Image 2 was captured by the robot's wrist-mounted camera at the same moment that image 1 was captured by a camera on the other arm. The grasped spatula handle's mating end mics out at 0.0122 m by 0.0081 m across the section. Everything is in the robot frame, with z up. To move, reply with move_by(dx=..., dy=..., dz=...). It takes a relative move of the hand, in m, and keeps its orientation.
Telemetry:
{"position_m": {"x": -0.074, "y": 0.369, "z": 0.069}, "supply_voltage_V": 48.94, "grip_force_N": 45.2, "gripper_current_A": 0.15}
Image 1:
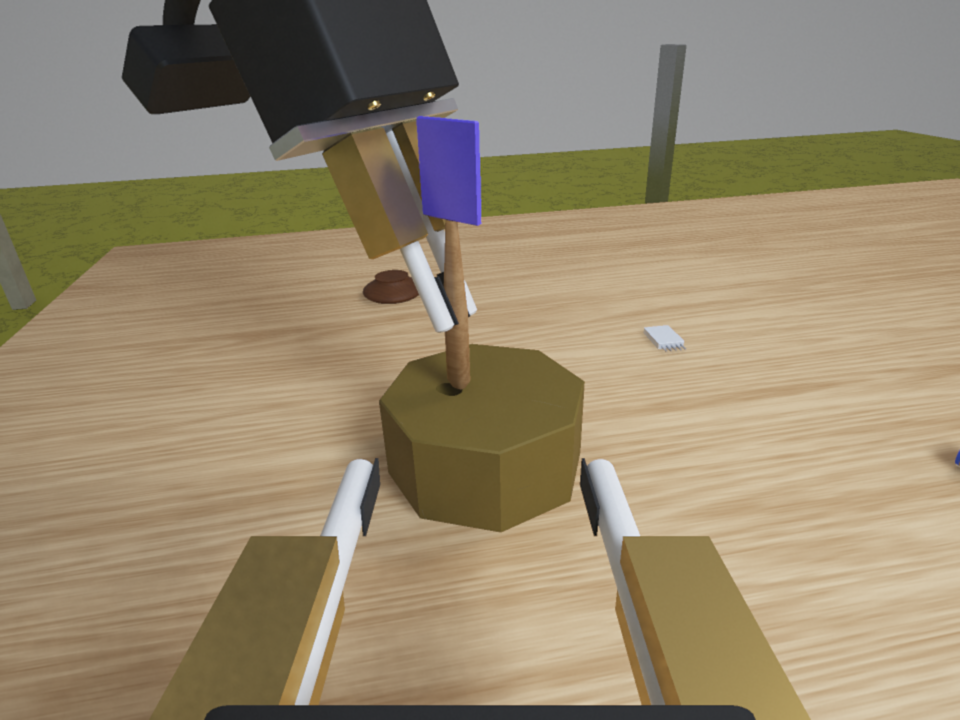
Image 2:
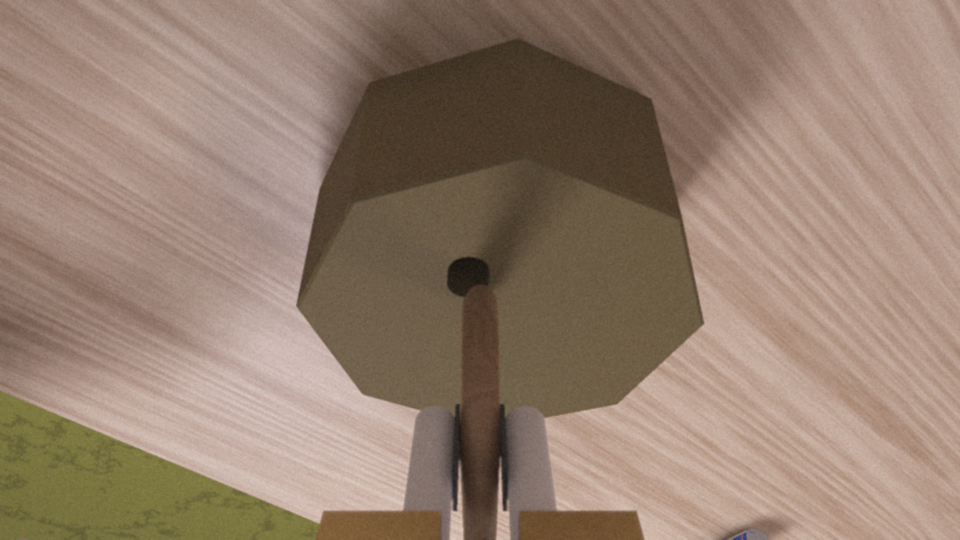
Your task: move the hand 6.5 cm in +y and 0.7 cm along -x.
move_by(dx=-0.007, dy=0.065, dz=0.000)

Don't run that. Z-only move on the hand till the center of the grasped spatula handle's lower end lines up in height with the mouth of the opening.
move_by(dx=0.000, dy=0.000, dz=-0.002)
